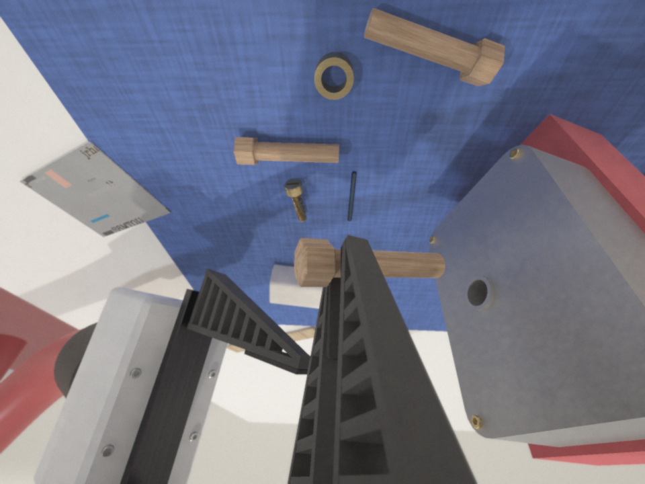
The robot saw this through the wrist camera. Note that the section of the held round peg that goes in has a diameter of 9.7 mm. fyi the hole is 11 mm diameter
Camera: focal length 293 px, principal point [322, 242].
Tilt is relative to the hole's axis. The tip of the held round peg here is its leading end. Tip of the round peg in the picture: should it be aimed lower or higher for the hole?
lower
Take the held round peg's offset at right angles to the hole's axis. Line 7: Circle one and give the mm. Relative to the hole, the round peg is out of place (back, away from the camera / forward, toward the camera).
Forward, toward the camera, 1 mm
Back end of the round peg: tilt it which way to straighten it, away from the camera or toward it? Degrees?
Away from the camera, 9°
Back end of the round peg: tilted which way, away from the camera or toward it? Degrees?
Toward the camera, 9°
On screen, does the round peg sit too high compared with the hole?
Yes
